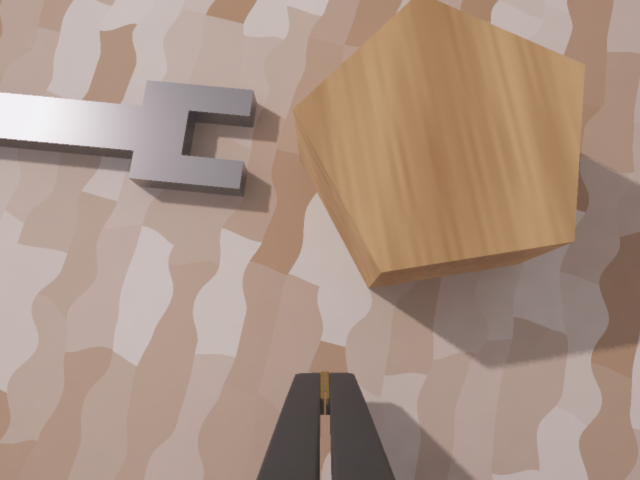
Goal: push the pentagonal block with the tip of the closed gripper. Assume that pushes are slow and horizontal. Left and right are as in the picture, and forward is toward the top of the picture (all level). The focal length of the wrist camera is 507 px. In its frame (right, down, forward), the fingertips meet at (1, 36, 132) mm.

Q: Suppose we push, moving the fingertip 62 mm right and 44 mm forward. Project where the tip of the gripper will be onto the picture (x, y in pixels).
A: (547, 214)

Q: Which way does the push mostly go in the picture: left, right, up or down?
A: right

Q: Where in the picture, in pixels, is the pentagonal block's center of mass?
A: (434, 157)

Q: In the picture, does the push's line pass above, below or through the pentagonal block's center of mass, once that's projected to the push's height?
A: Below it

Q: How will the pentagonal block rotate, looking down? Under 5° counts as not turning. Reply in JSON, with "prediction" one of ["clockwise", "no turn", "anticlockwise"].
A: {"prediction": "anticlockwise"}
